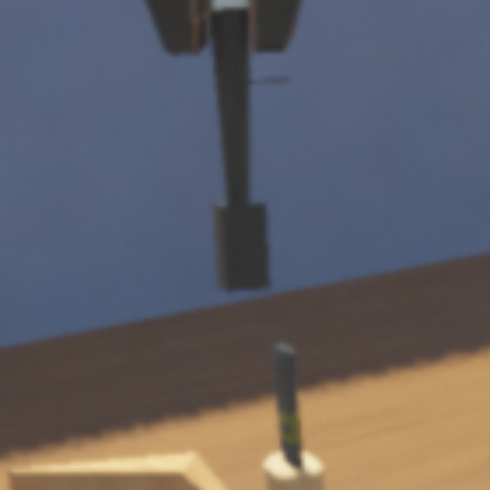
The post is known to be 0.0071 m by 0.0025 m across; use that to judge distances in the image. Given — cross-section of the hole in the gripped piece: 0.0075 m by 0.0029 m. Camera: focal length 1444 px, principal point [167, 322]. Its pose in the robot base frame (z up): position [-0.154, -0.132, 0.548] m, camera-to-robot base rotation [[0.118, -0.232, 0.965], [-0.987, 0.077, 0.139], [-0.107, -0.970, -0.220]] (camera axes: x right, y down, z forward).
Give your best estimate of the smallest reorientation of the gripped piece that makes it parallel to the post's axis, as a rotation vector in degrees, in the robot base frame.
[-2, -8, 0]
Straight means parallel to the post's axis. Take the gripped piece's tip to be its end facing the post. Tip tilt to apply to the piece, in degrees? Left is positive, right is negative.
-2°
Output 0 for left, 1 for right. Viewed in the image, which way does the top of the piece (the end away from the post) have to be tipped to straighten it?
0
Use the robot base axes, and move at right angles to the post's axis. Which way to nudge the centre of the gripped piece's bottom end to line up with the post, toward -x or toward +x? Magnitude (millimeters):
Can't tell exactly from this view: probably between 6.0 mm -x and 5.0 mm +x. I'd look again from closer, or from another side.
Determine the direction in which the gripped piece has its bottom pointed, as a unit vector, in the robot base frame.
[-0.13, 0.03, -0.99]
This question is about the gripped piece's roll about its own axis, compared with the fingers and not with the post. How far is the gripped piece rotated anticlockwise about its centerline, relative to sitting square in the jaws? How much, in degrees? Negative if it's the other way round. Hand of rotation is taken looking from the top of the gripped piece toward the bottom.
19
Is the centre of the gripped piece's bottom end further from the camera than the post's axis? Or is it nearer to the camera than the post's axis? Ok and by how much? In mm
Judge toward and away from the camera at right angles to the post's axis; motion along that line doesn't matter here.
Unclear from this view: somewhere between 1.0 mm nearer and 9.0 mm further. I'd look again from closer, or from another side.
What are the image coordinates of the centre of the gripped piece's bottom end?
[243, 288]
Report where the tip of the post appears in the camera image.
[282, 349]
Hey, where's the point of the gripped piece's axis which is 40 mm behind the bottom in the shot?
[230, 56]
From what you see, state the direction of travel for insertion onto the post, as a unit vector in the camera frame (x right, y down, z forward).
[0.11, 0.97, 0.22]
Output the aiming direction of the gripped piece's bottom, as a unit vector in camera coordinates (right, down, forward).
[0.06, 0.99, 0.10]
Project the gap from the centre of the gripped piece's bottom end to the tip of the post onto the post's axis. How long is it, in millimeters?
10.5 mm
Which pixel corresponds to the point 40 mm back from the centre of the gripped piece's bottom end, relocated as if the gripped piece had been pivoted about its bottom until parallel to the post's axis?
[220, 56]
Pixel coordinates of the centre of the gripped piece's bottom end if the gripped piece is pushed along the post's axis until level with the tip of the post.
[249, 346]
